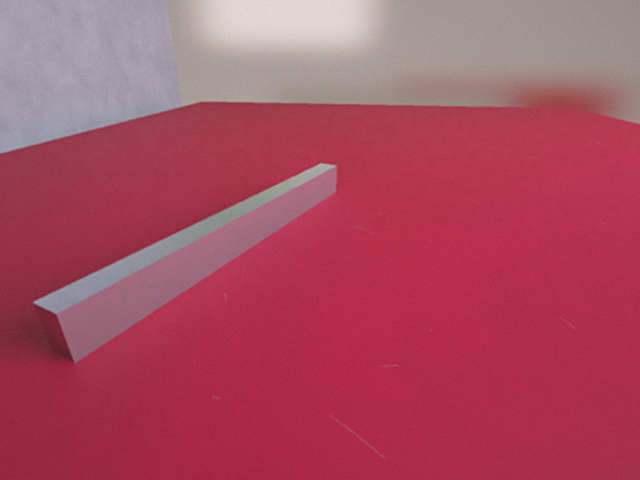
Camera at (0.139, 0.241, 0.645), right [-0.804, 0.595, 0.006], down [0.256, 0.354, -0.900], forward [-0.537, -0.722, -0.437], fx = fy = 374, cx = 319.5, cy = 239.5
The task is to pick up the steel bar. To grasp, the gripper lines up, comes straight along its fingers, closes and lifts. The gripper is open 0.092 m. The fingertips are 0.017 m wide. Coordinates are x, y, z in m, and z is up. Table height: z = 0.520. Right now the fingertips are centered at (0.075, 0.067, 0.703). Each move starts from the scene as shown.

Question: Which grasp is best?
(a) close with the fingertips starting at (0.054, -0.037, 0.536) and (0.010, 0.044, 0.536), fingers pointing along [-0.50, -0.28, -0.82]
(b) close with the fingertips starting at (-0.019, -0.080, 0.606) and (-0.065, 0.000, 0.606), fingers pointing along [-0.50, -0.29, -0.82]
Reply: (a)

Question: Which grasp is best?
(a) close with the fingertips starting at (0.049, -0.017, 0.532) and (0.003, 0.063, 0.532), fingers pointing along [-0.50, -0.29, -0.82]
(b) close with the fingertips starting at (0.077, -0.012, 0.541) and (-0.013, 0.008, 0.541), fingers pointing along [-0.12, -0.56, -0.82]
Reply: (a)
